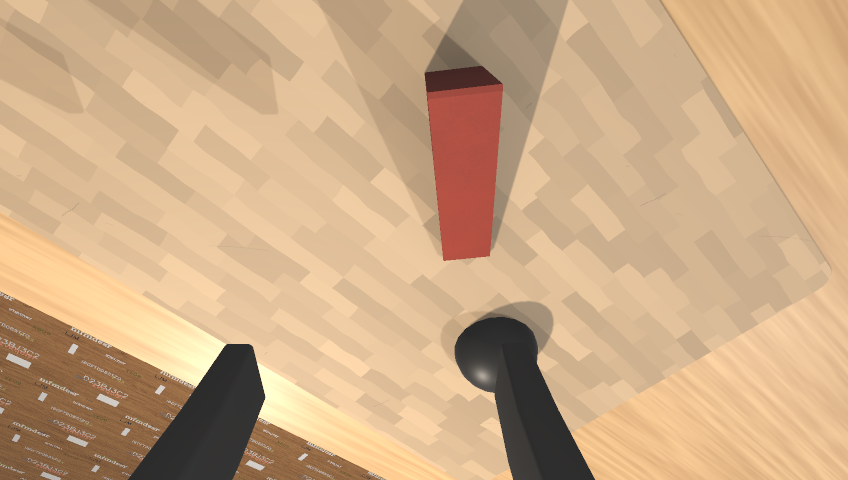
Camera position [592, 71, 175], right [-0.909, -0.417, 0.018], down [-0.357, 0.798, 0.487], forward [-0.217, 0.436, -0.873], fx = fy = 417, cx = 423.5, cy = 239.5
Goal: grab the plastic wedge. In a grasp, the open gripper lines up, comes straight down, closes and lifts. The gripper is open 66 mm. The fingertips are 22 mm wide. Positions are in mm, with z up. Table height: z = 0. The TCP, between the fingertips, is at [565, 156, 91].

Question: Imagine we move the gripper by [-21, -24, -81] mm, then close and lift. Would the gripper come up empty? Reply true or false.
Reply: false

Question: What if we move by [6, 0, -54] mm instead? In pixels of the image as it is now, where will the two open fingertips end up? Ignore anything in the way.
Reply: [289, 261] and [459, 261]

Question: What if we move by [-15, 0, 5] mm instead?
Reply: [308, 402] and [547, 400]

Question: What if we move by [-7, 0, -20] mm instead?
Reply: [303, 332] and [506, 331]

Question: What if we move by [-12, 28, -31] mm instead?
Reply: [300, 368] and [475, 367]

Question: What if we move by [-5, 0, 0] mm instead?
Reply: [278, 378] and [513, 377]

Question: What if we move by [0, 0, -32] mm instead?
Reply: [290, 301] and [481, 301]

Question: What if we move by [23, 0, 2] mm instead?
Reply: [169, 354] and [423, 353]

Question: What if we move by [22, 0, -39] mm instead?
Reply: [232, 269] and [422, 268]
